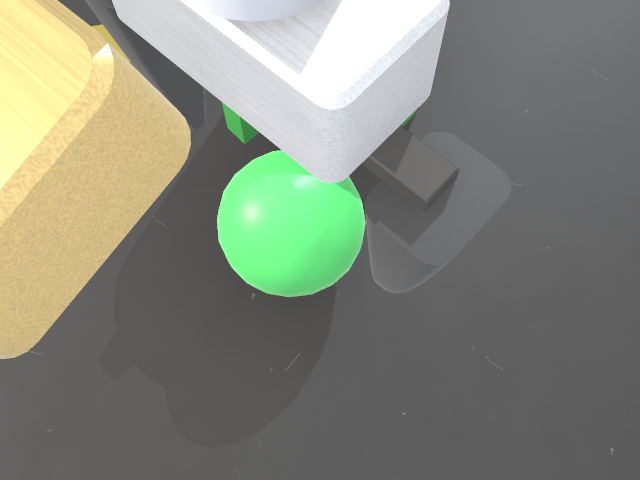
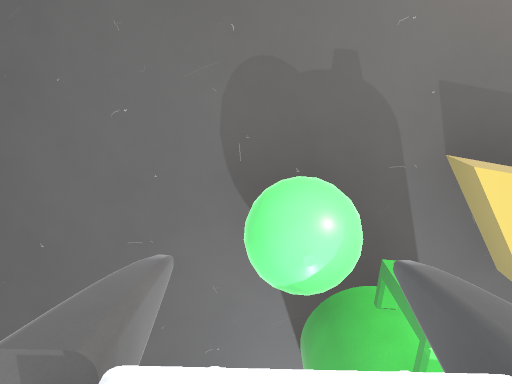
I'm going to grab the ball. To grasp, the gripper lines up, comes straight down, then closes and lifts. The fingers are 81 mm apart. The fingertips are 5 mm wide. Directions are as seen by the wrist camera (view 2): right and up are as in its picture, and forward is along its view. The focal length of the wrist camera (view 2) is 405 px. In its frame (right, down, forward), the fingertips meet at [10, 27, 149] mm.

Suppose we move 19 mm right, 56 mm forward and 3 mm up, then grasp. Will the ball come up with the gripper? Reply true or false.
true

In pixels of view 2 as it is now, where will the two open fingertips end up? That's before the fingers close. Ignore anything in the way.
[233, 236] and [393, 239]

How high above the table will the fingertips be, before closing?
38 mm
